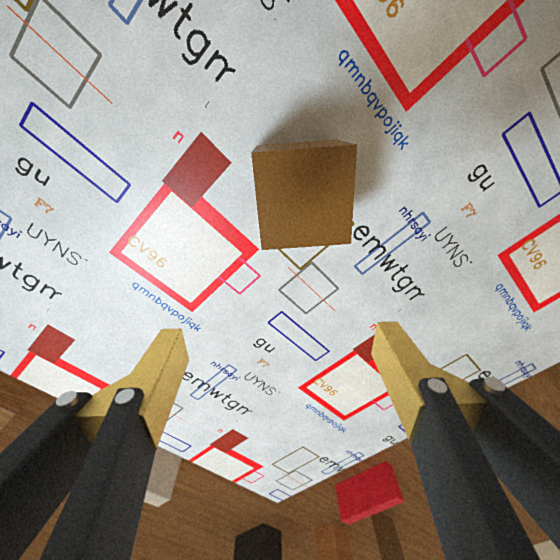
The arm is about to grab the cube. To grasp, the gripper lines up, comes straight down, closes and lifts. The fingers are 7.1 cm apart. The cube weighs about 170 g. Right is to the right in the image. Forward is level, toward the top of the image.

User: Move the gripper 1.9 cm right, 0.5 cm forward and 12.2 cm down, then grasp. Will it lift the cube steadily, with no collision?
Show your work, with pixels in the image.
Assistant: Open fingertips: (254, 226) and (349, 223)
Their height above the table: 2.2 cm
Way in: clear.
The fingers overlap it by 3.6 cm from their tips.
Width at the pads: 5.7 cm
Once gripped, the pads press on it head-on.
Weight: about 170 g
Center of mass: (301, 191), 2.6 cm horizontally from the middle of where it's gripped
The pads can hold that.
Answer: Yes.

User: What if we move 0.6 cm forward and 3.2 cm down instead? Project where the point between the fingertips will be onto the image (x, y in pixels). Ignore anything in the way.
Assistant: (278, 286)

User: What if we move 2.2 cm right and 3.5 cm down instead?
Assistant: (323, 292)

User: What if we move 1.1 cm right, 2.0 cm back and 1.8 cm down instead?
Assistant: (302, 348)

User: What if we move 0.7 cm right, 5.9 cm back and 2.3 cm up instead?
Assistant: (298, 489)
